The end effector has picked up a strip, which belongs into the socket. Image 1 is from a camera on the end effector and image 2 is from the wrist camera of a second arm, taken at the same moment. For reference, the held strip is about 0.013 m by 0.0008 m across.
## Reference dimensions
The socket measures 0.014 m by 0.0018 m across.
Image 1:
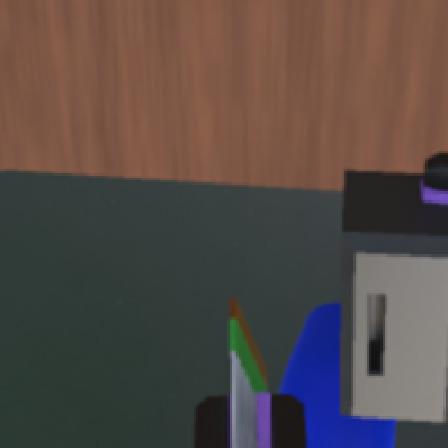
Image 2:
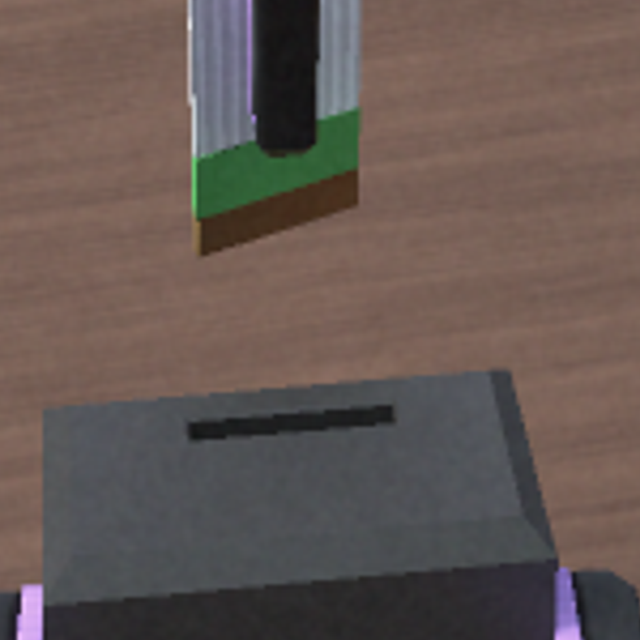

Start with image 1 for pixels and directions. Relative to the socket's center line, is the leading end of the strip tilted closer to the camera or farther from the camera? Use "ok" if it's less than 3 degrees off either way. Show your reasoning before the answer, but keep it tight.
If it were straight, the strip would be seen about 43° from end-on
It's seen about 42° from end-on
Its tail end leans 43 - 42 = 1° closer to the camera, so its leading end points farther from the camera
So: ok
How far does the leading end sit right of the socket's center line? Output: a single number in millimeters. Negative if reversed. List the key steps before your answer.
Leading end at (248, 333), socket at (376, 335)
Gap along the axis ≈ 1.6 mm
Pushed straight in, it lands at (249, 325)
Its miss has a component of 127.5 px left
Scale that way ≈ 7.15 px/mm
Offset = 127.5 / 7.15 = 17.8 mm
So: -17.8
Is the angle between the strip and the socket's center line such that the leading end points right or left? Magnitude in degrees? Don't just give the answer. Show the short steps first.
Leading end at (248, 333)
10 mm back along its center line: (249, 387)
If it were straight, that would be at (240, 387)
The difference has a component of 9.2 px right
At about 7.57 px/mm, that's 9.2 / 7.57 = 1.2 mm
Its tail end leans asin(1.2 / 10) = 7° that way, so its leading end points left
So: left, 7 degrees
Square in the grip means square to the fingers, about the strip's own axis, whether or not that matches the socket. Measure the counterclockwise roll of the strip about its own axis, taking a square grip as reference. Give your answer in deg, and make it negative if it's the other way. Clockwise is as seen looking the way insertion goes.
18
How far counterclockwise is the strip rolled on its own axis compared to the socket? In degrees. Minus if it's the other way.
18
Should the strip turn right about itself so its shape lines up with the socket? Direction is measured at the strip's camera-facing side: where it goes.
yes
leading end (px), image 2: (277, 228)
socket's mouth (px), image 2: (293, 419)
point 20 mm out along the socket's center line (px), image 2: (287, 182)
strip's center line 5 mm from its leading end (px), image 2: (276, 180)
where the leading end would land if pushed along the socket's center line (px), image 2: (277, 244)
